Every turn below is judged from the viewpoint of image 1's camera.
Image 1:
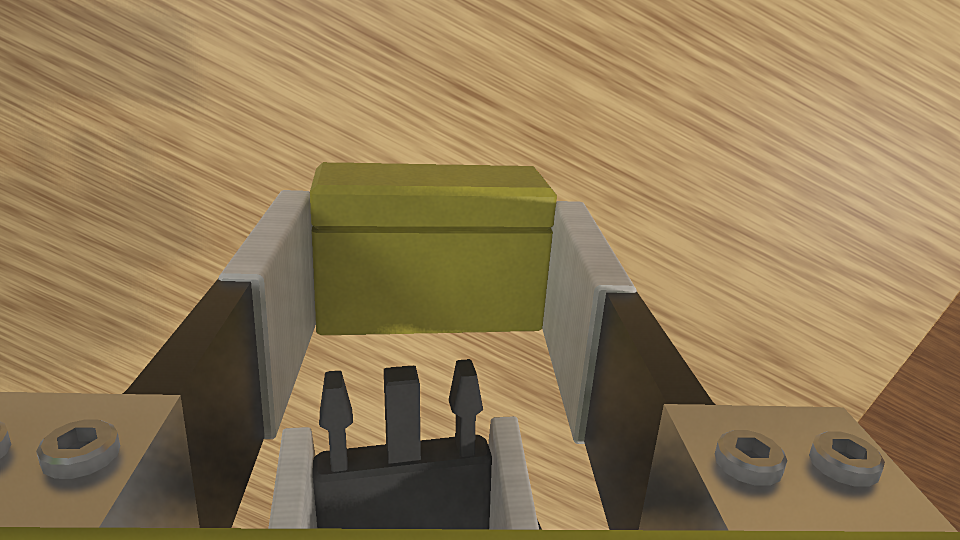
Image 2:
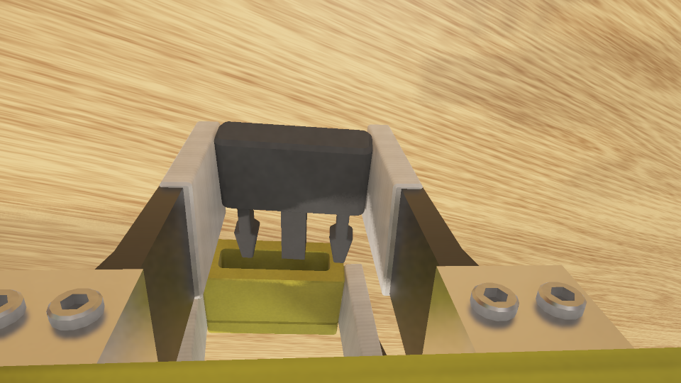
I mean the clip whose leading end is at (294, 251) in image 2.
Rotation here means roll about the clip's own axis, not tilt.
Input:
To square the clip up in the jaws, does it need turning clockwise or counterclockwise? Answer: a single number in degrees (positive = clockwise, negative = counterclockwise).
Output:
5
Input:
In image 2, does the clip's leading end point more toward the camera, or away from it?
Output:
away
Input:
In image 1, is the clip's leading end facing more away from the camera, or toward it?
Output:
toward
